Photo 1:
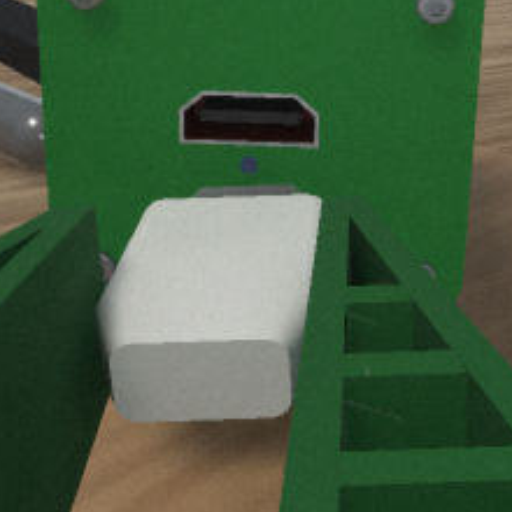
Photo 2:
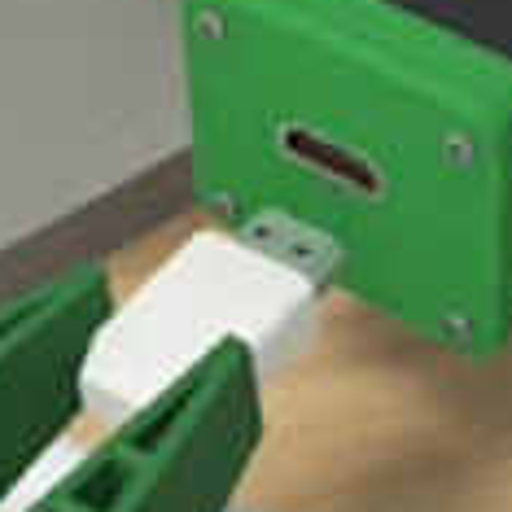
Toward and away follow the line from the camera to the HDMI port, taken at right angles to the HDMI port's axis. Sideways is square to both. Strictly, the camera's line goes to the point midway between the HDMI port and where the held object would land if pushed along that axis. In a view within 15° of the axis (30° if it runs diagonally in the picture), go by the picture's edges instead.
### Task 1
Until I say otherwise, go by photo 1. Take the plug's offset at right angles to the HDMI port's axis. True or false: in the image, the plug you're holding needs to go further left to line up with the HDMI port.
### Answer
True
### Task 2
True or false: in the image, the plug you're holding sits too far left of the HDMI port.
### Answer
False
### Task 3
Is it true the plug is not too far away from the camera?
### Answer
No
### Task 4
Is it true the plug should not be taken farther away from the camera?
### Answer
Yes
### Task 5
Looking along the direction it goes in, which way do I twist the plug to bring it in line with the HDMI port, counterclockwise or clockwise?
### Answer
Twist it 4.3° clockwise.
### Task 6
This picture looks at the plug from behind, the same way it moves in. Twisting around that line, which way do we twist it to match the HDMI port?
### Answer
Clockwise.
